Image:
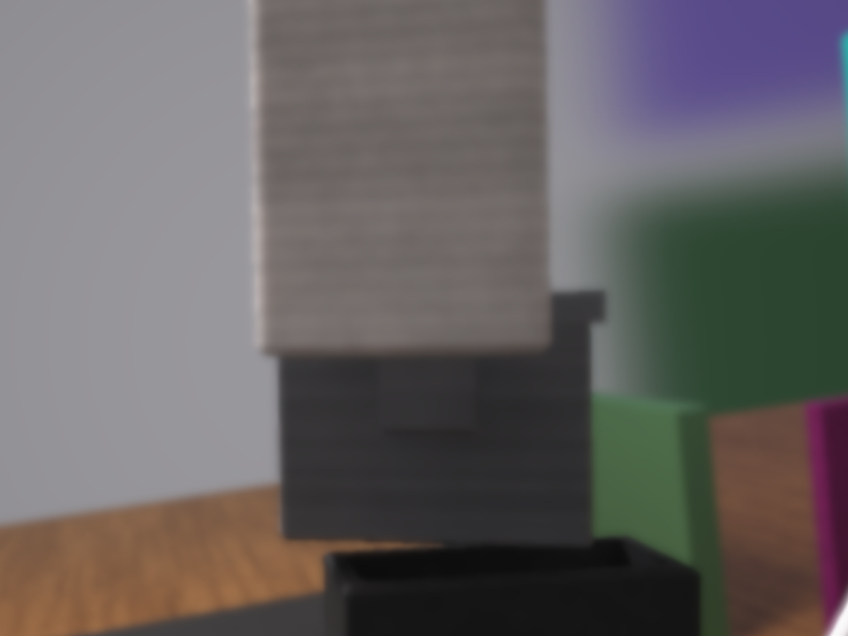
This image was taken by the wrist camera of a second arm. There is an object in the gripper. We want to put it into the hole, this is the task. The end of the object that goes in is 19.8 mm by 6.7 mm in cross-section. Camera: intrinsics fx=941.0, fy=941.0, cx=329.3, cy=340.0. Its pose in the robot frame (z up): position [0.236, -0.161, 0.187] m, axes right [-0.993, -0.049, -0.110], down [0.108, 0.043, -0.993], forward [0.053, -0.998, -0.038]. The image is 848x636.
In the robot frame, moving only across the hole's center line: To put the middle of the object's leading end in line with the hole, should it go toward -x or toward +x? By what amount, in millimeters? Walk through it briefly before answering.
Move to the right ≈ 4.4 mm, along [-0.99, 0.09, -0.09]
Move further from the camera ≈ 1.3 mm, along [-0.09, -1.00, -0.03]
x: 4.4 × -0.99 + 1.3 × -0.09 = -4.5 mm
So: -x, 4.5 mm

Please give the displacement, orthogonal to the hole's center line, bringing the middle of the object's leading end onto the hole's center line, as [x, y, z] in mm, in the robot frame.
[-4.5, -0.9, -0.4]

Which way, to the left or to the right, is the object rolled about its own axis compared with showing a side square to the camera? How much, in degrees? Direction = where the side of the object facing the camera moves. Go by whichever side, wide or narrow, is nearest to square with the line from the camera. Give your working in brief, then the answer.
Across its leading end, its midline runs from (289, 529) to (589, 536)
Square to the camera, that would run from (287, 531) to (588, 533)
So it's rolled about 4° to the left
So: left, 4 deg

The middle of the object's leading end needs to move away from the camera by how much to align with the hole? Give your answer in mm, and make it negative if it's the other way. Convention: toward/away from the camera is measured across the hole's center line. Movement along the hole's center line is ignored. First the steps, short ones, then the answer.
Leading end at (435, 532), hole at (502, 558)
Gap along the axis ≈ 2.0 mm
Pushed straight in, it lands at (435, 562)
Its miss has a component of 5.1 px nearer to the camera
Scale that way ≈ 3.84 px/mm
Offset = 5.1 / 3.84 = 1.3 mm
So: 1.3

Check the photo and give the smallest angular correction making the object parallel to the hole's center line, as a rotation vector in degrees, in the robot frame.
[0, 0, 0]

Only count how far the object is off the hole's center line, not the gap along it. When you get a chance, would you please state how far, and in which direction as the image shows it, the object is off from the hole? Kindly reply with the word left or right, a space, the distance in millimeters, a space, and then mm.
left 4.4 mm

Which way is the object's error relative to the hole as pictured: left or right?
Left

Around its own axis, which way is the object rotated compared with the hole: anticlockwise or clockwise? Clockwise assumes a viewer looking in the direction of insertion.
clockwise
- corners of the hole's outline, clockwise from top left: (342, 553), (621, 537), (672, 563), (361, 582)
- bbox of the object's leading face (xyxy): [277, 518, 594, 549]
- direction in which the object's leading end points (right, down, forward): [0.02, 1.00, 0.03]
